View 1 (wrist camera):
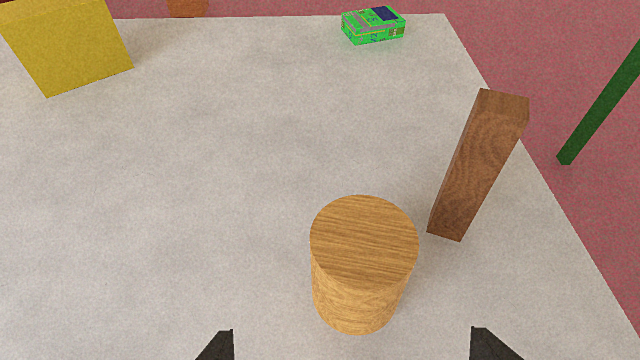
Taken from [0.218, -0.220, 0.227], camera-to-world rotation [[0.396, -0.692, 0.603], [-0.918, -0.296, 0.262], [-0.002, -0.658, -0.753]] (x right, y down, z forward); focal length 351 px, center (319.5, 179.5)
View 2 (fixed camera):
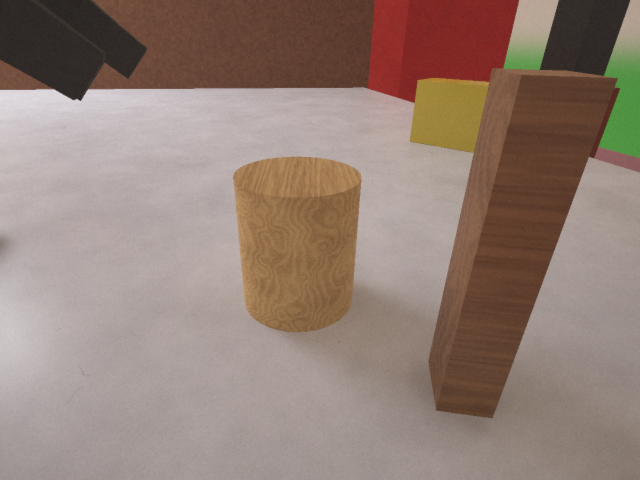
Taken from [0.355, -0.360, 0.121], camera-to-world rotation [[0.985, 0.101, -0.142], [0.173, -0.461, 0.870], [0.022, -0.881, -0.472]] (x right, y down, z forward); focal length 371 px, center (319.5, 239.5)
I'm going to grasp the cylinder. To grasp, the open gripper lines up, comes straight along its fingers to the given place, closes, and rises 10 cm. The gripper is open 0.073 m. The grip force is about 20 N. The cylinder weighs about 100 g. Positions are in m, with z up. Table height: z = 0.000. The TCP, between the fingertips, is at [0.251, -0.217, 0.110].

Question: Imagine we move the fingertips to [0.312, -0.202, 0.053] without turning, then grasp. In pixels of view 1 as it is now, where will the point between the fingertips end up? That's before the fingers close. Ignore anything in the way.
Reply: [357, 261]

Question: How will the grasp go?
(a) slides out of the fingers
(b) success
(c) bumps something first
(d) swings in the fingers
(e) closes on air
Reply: b

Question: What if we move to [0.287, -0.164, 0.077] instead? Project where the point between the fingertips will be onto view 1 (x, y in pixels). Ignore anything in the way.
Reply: [270, 252]

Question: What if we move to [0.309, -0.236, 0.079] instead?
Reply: [429, 265]

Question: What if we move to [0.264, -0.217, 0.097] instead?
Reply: [362, 326]

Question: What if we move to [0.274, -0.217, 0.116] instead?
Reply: [377, 277]

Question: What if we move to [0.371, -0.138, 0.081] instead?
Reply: [295, 126]

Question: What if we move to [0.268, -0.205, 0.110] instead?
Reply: [337, 288]
